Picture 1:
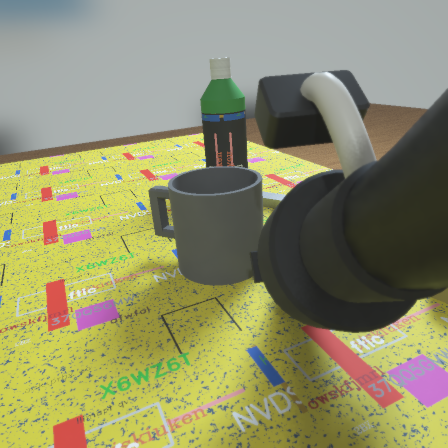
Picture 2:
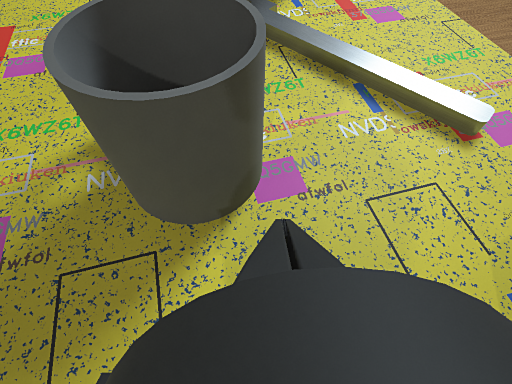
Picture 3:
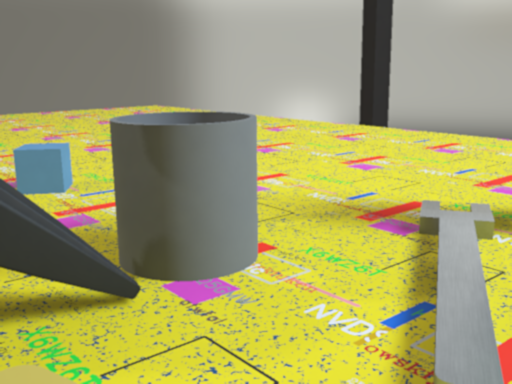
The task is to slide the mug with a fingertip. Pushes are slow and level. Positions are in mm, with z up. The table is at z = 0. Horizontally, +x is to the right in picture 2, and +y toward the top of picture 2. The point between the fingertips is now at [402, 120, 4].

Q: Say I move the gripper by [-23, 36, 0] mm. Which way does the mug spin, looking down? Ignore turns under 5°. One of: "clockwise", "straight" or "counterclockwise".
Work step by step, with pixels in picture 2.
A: The push goes from [282, 223] to [238, 168].
In picture 2, it goes mostly up.
The center of mass is at [176, 118]. Projected to the push's height, it's at [187, 156].
The push's line passes right of the center of mass.
Pushing up, right of the center of mass, turns it counterclockwise.
Answer: counterclockwise

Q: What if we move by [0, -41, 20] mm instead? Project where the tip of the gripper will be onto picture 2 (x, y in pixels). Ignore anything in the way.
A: [292, 298]

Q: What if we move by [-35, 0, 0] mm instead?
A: [214, 223]
